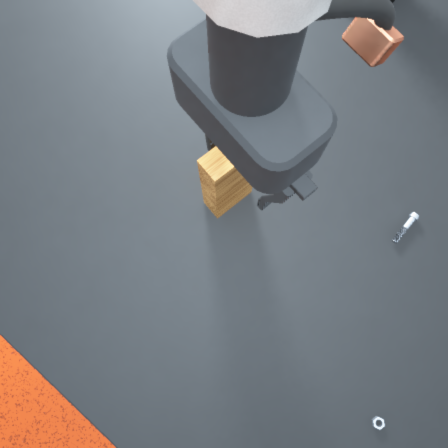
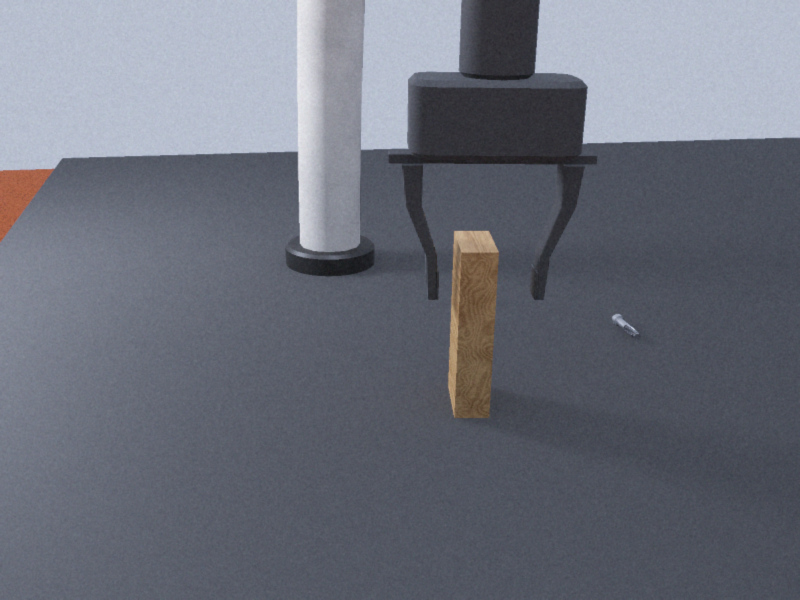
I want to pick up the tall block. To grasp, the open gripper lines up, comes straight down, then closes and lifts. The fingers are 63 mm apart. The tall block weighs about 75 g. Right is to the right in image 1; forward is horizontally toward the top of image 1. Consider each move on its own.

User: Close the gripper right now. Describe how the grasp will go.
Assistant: It's held firmly, and lifts cleanly.

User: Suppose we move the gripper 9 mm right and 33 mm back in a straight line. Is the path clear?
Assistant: No

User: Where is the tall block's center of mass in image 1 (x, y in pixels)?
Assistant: (228, 178)
